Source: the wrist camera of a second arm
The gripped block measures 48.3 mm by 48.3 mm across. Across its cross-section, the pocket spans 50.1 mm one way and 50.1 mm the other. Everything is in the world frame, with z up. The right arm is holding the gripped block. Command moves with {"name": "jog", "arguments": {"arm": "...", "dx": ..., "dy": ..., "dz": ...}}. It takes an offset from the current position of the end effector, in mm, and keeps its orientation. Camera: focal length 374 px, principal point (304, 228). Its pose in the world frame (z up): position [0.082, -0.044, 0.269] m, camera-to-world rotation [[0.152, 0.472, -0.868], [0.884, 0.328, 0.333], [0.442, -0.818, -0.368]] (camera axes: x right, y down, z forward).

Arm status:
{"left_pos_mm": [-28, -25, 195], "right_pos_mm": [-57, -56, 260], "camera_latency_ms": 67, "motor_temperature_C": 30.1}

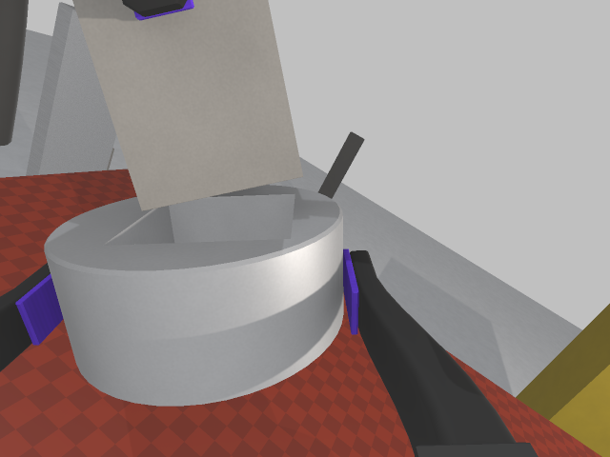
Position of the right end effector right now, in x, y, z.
[-57, -56, 260]
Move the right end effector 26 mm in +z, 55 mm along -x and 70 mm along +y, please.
{"name": "jog", "arguments": {"arm": "right", "dx": -55, "dy": 70, "dz": 26}}
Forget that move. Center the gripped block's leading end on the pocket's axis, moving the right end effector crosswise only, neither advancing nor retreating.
{"name": "jog", "arguments": {"arm": "right", "dx": 13, "dy": -5, "dz": 0}}
